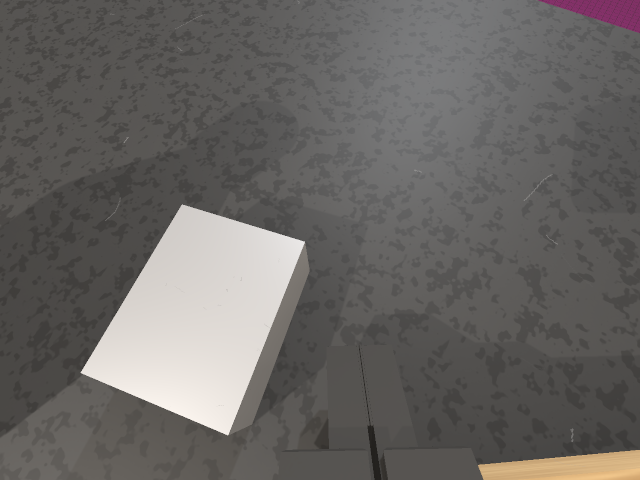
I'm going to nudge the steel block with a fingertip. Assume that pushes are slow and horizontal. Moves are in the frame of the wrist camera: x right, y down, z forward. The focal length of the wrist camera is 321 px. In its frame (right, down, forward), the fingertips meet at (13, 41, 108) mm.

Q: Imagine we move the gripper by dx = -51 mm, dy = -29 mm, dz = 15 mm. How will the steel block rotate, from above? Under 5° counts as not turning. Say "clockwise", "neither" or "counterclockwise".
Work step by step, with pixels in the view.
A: The push goes from (358, 362) to (219, 272).
In the view, it goes mostly left.
The center of mass is at (216, 312).
The push's line passes above the center of mass.
Pushing left, above the center of mass, turns it counterclockwise.
Answer: counterclockwise

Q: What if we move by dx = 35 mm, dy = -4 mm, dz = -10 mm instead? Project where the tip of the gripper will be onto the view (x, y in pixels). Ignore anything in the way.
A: (476, 361)

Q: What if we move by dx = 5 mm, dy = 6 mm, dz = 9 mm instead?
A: (369, 369)
